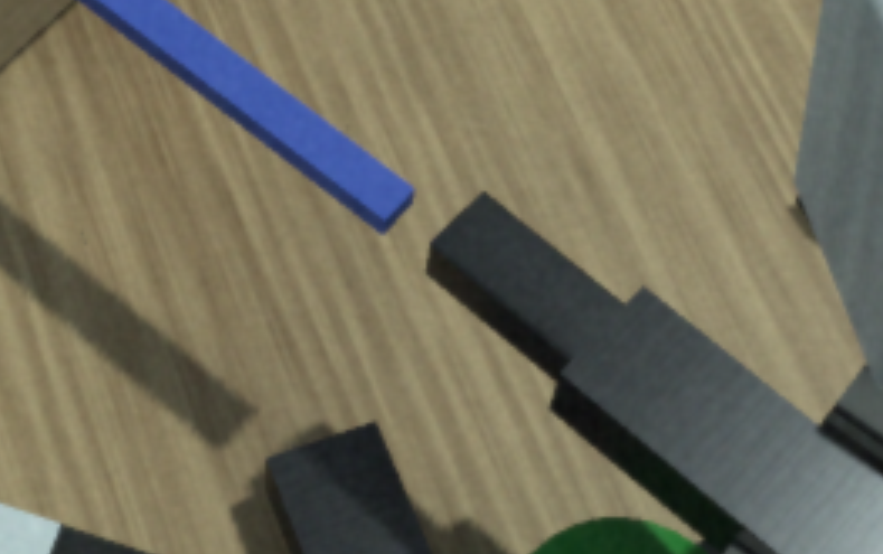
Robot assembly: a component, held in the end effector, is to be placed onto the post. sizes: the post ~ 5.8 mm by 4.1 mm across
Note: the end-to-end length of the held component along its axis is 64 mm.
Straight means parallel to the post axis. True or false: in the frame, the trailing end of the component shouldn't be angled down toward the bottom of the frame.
True
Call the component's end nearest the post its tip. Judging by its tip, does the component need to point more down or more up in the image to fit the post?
down
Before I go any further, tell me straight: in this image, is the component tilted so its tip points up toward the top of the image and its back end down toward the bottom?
Yes
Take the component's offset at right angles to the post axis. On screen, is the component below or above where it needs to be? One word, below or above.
above
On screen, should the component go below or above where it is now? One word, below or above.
below
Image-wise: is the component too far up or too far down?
Too far up
